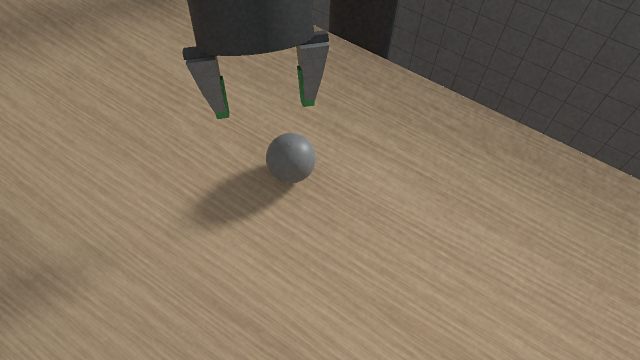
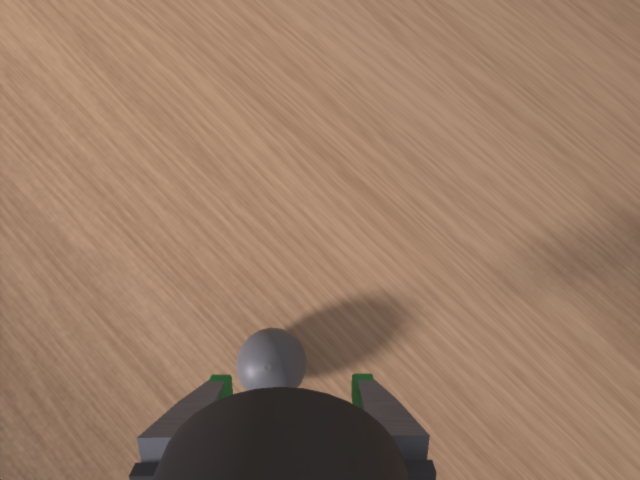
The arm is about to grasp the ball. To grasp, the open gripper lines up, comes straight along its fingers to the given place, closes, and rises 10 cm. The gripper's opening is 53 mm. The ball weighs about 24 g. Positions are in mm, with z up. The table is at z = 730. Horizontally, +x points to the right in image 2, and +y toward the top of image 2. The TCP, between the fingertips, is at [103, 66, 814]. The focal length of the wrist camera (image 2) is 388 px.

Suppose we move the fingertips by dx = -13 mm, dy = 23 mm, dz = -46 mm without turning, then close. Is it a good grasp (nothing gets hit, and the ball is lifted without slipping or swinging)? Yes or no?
No

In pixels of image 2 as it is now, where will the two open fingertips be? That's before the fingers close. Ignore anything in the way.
[228, 330] and [320, 330]

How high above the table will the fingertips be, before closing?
38 mm

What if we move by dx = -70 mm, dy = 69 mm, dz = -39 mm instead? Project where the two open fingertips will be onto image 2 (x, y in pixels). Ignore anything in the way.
[130, 248] and [222, 248]

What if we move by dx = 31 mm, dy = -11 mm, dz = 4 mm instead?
[301, 413] and [423, 412]
